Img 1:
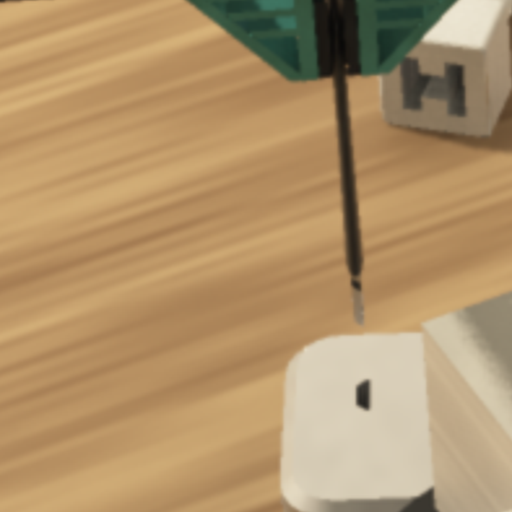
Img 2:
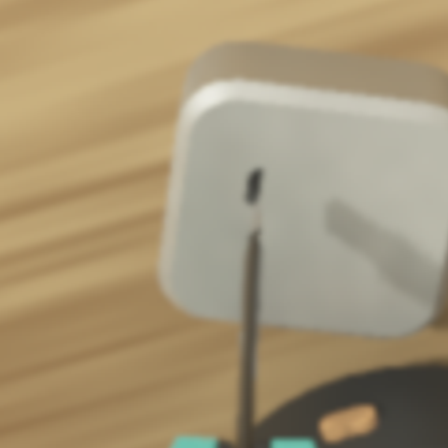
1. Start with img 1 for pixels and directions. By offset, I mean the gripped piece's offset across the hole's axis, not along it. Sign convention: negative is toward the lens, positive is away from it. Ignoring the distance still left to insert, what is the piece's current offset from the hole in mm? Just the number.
2.5
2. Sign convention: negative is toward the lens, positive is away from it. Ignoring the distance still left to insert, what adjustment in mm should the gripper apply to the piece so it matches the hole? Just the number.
-2.5
